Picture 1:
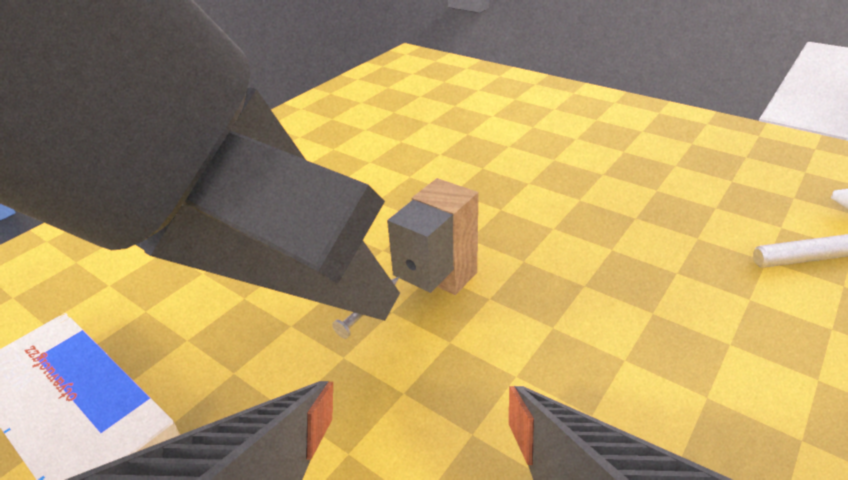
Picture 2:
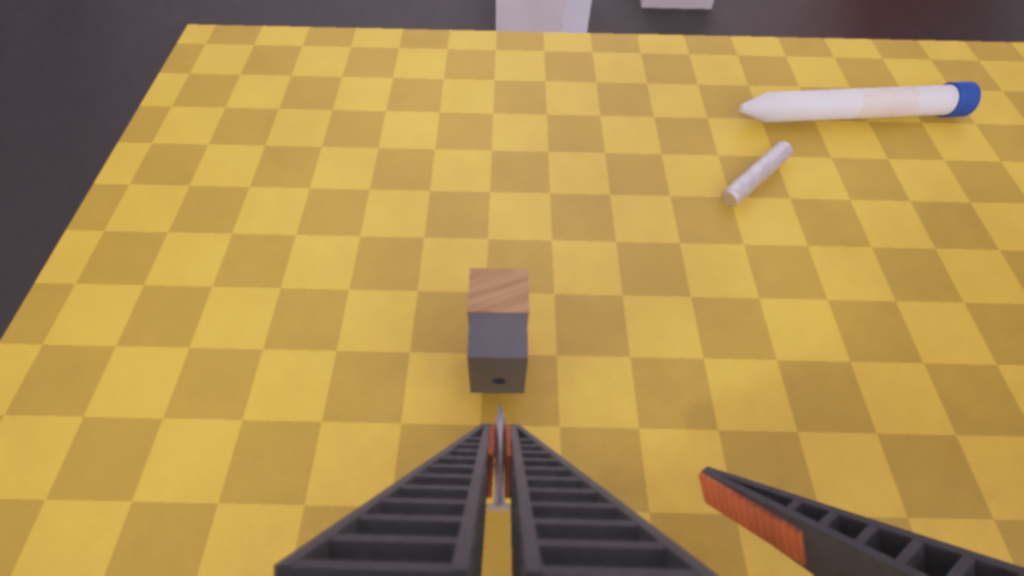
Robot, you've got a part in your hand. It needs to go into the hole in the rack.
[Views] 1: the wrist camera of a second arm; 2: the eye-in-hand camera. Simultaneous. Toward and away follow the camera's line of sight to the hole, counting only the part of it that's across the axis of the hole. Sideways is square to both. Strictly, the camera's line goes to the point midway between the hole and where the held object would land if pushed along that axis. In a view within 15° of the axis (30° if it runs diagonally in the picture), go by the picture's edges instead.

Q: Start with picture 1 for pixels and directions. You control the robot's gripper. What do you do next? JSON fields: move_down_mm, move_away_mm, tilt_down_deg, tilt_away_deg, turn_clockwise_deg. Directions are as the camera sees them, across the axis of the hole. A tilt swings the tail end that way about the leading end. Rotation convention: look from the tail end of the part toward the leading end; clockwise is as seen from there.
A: {"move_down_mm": -0.4, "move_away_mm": 0.3, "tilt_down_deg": 0, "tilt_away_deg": 0, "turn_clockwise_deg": 0}
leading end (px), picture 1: (398, 277)
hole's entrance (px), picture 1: (410, 264)
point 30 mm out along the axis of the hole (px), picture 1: (354, 316)
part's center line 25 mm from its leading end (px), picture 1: (350, 321)
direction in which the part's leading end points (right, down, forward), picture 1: [0.59, -0.52, 0.62]
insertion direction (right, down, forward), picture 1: [0.59, -0.52, 0.62]
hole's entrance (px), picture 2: (499, 381)
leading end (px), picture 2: (500, 404)
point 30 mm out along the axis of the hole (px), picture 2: (497, 482)
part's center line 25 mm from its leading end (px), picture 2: (499, 491)
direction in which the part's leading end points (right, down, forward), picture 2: [0.01, -0.83, 0.55]
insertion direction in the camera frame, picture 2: [0.01, -0.83, 0.55]
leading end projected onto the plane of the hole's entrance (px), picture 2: (500, 381)
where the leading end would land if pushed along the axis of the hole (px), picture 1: (411, 265)
